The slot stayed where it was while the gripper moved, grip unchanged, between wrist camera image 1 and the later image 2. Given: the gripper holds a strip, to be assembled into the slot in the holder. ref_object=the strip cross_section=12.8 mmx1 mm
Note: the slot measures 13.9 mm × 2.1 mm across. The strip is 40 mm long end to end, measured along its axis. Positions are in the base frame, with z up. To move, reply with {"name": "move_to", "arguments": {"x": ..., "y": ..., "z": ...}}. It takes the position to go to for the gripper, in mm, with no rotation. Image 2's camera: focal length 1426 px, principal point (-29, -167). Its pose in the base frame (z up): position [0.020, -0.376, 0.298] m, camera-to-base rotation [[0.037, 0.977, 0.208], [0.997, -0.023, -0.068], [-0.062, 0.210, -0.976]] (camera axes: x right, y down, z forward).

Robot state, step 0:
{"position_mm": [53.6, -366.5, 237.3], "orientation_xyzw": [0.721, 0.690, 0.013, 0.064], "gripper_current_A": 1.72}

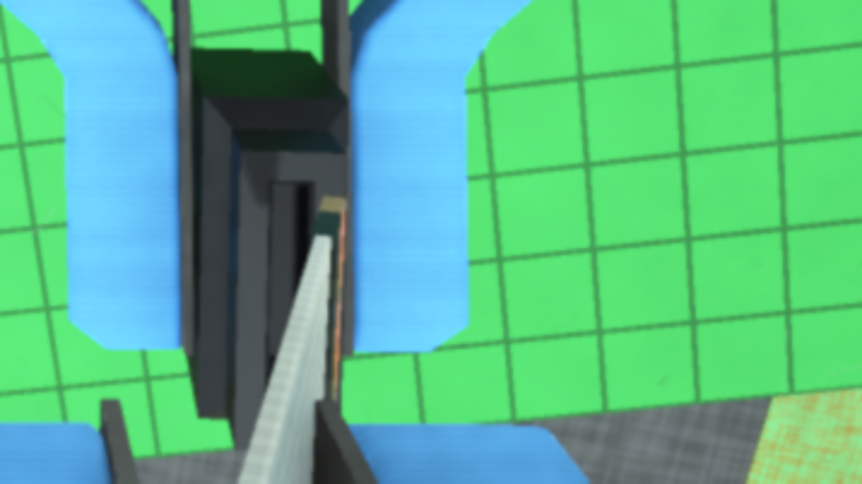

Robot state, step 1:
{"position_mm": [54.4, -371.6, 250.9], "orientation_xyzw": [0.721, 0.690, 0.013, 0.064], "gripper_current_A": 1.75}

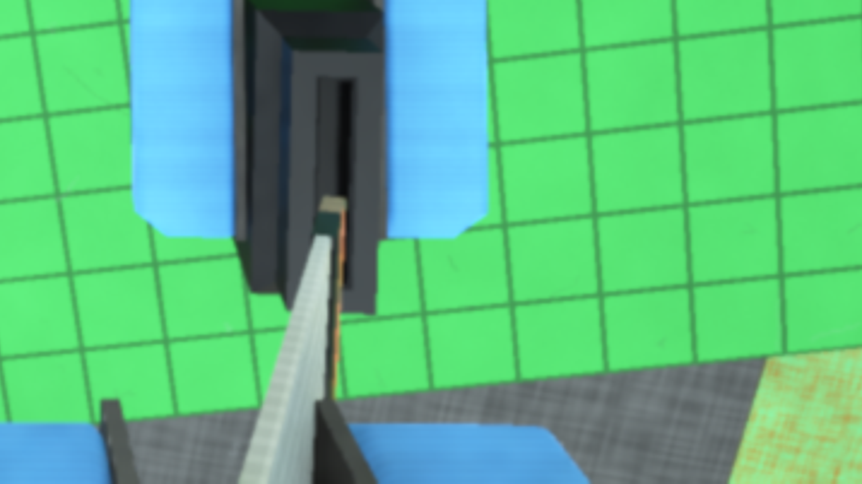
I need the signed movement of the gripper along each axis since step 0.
[0.8, -5.1, 13.6]
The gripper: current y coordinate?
-371.6 mm
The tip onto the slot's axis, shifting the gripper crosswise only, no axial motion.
{"name": "move_to", "arguments": {"x": 55.2, "y": -366.5, "z": 251.0}}
